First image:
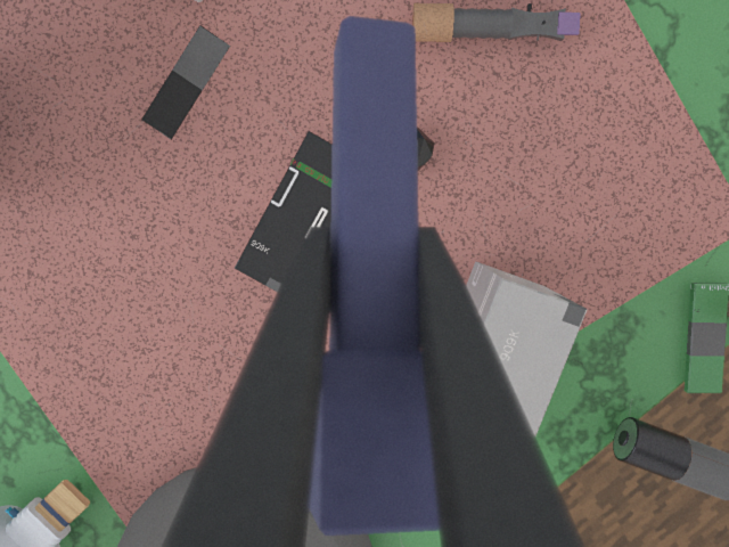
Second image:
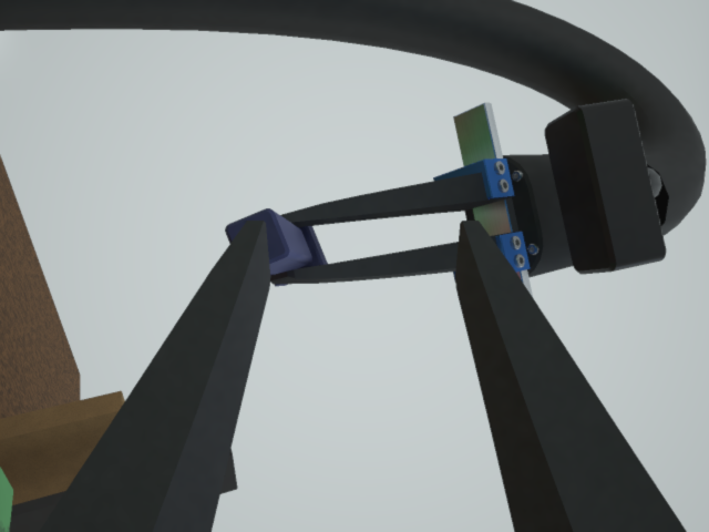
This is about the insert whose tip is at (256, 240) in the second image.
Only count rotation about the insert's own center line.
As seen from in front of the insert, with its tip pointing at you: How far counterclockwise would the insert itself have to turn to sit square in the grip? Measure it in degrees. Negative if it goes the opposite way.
-11
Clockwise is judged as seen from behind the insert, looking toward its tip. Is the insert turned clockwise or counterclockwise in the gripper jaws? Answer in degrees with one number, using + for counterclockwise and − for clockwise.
-11
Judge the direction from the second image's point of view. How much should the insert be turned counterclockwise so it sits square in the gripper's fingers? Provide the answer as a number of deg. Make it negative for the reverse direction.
-11
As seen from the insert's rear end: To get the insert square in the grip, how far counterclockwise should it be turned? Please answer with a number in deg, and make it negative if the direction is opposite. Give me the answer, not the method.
+11
